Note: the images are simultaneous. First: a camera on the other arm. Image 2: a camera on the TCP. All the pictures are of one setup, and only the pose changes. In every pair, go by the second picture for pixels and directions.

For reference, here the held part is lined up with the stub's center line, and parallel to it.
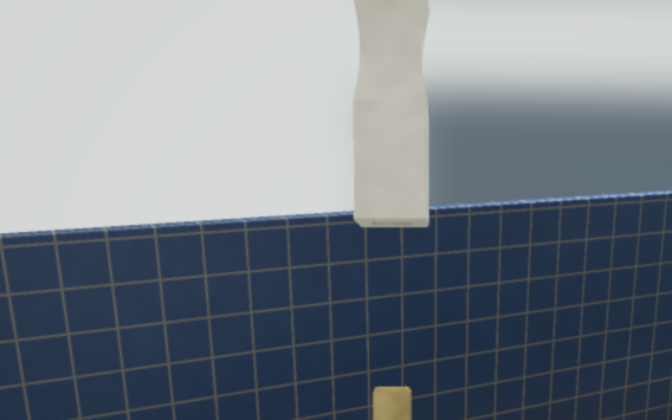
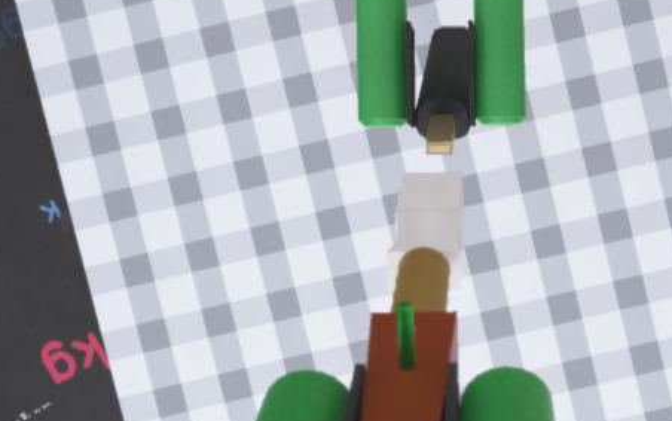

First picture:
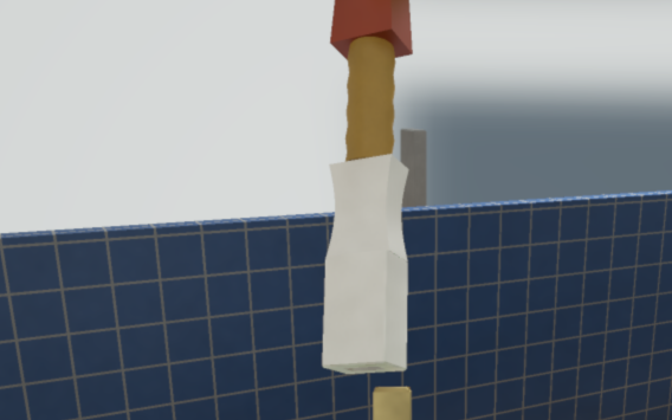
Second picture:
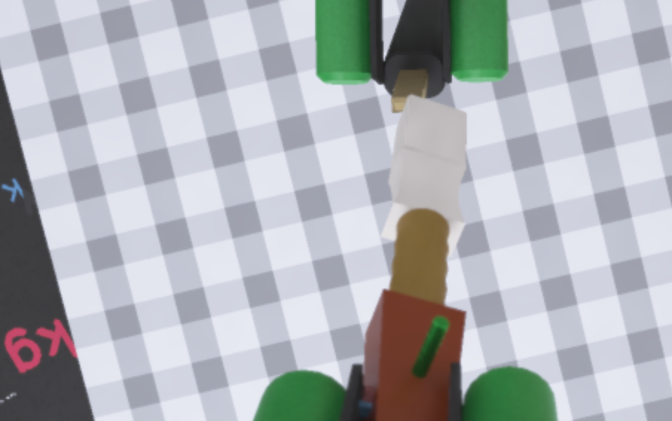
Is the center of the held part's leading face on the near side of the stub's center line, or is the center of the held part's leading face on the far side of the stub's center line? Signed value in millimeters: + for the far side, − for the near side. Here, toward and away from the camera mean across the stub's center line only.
1.1
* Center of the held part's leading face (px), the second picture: (431, 121)
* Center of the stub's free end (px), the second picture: (406, 106)
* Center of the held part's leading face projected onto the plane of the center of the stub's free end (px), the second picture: (432, 116)
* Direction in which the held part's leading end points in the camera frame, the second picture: [0.00, -0.53, 0.85]

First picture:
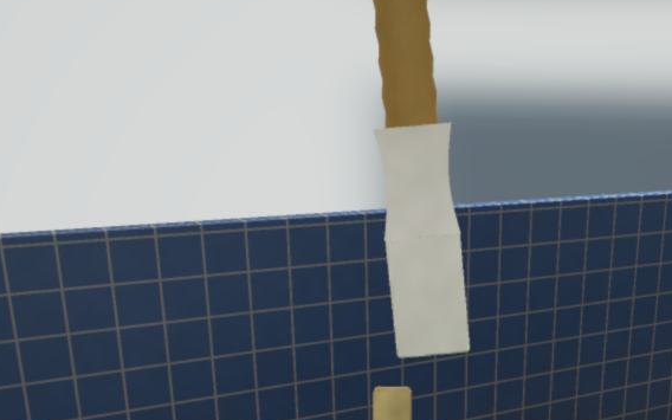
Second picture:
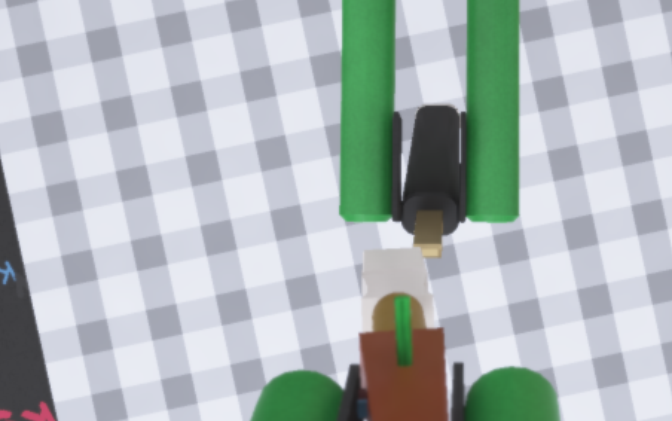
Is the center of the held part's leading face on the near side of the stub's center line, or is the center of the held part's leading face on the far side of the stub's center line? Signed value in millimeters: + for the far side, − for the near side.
1.9
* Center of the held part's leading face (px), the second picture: (392, 269)
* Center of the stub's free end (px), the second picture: (427, 252)
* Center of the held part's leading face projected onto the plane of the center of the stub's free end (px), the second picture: (394, 257)
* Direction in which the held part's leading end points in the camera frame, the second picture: [-0.11, -0.12, 0.99]
